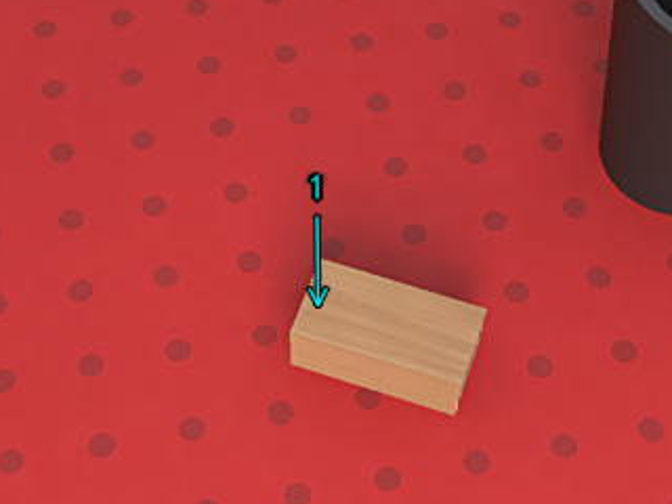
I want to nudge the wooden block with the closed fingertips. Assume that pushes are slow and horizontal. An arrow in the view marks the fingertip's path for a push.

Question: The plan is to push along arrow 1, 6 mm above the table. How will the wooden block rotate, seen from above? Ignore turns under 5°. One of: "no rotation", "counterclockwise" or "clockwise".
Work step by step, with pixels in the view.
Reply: The push goes from [317, 216] to [317, 305].
In the view, it goes mostly down.
The center of mass is at [387, 337]. Projected to the push's height, it's at [386, 342].
The push's line passes left of the center of mass.
Pushing down, left of the center of mass, turns it counterclockwise.
Answer: counterclockwise
